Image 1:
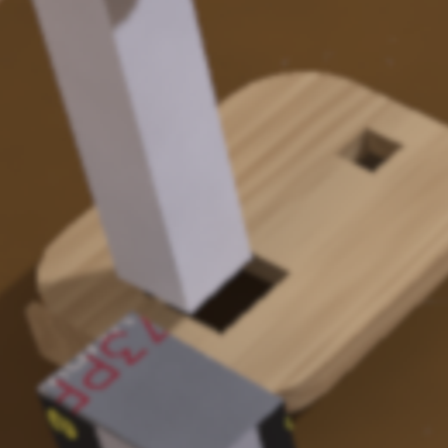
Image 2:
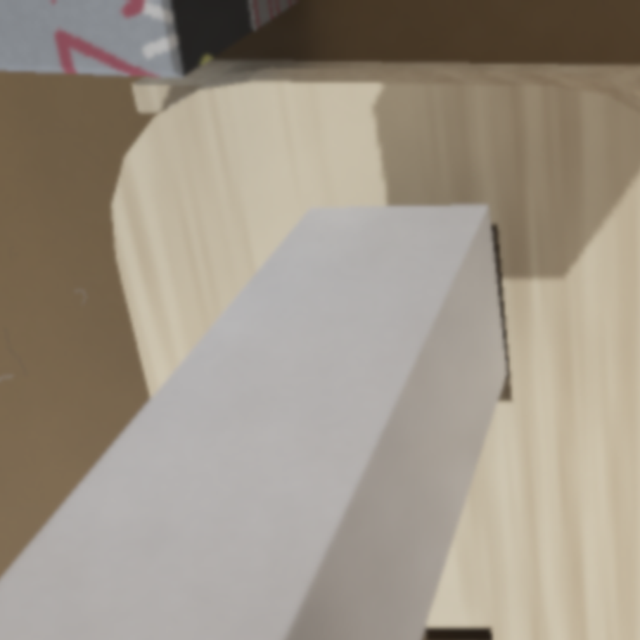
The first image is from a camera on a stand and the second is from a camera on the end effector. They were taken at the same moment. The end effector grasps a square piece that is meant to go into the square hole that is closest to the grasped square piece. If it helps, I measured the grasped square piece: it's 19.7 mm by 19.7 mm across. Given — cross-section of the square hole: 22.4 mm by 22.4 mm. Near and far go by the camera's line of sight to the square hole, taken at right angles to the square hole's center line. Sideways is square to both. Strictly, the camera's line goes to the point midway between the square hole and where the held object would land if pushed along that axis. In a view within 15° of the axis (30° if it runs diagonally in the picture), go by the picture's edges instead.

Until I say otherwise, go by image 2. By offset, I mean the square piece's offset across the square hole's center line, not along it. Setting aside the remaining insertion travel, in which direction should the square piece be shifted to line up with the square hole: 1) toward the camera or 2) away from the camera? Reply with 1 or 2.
2
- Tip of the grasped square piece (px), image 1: (184, 266)
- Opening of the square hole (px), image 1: (217, 282)
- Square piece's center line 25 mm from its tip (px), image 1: (161, 178)
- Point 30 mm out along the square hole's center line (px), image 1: (191, 179)
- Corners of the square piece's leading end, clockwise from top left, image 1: (117, 277), (180, 222), (251, 256), (189, 313)
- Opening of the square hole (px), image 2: (413, 314)
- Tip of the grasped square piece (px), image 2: (412, 293)
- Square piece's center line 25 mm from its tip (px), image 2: (366, 379)
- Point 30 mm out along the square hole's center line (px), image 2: (361, 417)
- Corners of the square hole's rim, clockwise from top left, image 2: (306, 221), (497, 223), (512, 401), (335, 399)
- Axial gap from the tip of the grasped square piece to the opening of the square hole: 8.3 mm
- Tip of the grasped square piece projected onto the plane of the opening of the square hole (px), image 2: (425, 269)
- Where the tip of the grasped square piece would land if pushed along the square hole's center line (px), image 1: (192, 294)
